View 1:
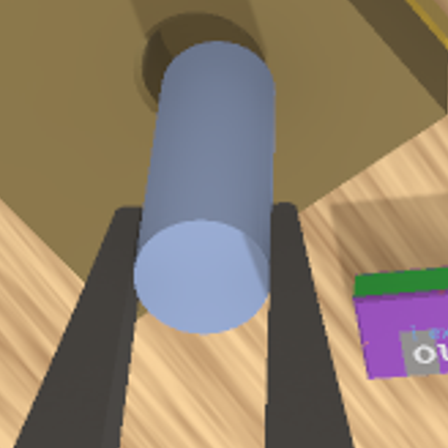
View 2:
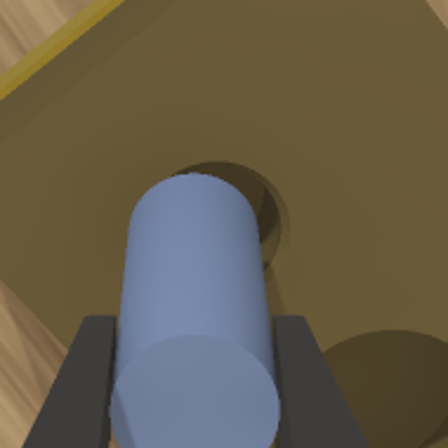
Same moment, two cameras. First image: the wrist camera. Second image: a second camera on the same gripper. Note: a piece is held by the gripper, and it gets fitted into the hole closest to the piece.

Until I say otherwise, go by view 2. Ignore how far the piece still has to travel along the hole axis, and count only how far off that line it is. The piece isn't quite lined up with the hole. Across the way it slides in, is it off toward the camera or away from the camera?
toward
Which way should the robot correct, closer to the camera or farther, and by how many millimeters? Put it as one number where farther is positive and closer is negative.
+2.0 mm
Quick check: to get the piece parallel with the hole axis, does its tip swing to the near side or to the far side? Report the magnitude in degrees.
Near side, 2 degrees
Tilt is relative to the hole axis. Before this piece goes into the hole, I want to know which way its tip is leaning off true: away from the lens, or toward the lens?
Away from the lens
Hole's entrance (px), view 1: (200, 73)
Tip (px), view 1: (218, 92)
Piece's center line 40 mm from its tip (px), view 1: (204, 253)
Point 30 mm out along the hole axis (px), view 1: (163, 184)
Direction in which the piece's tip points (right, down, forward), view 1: [0.00, -0.46, 0.89]
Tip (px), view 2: (193, 235)
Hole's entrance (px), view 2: (214, 234)
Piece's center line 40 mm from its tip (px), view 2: (194, 387)
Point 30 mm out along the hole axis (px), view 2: (247, 340)
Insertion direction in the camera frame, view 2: [-0.10, -0.31, 0.95]
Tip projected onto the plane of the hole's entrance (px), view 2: (190, 226)
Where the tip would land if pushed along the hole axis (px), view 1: (221, 82)
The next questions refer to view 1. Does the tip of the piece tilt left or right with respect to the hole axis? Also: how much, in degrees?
Left, 6 degrees
